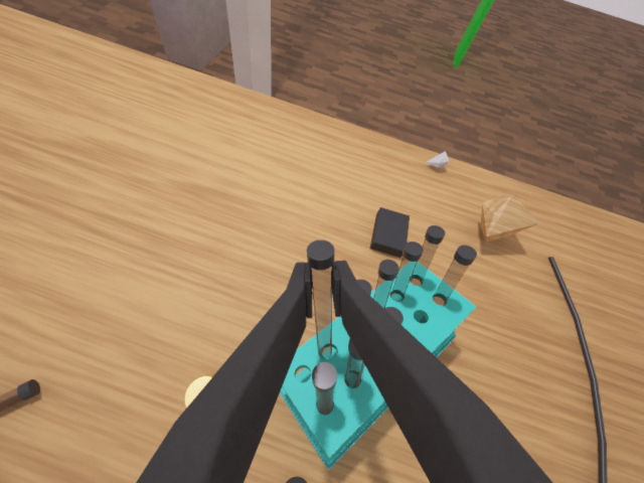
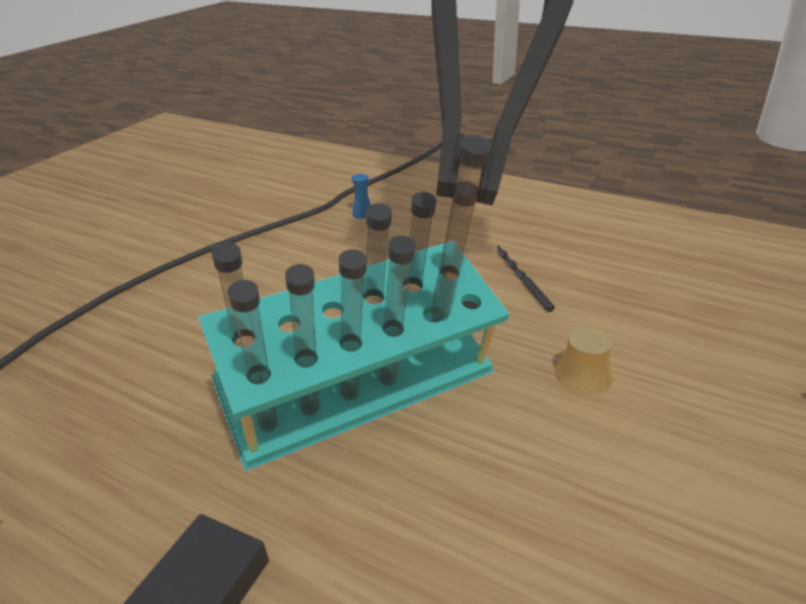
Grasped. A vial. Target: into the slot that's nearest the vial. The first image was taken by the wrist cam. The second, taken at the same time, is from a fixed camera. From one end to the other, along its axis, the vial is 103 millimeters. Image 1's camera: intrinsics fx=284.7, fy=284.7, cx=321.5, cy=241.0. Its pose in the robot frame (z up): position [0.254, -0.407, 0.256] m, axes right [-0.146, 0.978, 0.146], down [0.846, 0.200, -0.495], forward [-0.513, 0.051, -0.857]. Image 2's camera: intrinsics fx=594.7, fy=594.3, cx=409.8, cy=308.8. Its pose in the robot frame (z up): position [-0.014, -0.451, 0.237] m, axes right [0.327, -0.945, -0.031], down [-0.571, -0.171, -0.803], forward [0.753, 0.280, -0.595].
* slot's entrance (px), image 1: [329, 351]
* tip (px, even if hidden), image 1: [324, 351]
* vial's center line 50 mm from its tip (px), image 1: [323, 314]
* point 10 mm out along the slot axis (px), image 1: [329, 345]
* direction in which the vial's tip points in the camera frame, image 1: [0.03, 0.69, 0.72]
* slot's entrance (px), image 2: [433, 314]
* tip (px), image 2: [440, 312]
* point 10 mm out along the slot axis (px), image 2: [435, 301]
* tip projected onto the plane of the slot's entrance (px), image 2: [439, 314]
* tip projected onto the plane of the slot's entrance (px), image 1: [325, 352]

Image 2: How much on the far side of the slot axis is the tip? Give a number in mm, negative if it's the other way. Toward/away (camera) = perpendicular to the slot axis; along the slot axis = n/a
1

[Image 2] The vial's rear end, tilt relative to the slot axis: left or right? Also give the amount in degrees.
right, 1°

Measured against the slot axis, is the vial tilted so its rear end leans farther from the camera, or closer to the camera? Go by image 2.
closer

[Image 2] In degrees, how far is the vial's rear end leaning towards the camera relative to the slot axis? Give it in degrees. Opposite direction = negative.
2

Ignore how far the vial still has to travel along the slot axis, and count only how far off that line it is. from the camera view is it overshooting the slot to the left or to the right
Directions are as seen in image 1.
to the left
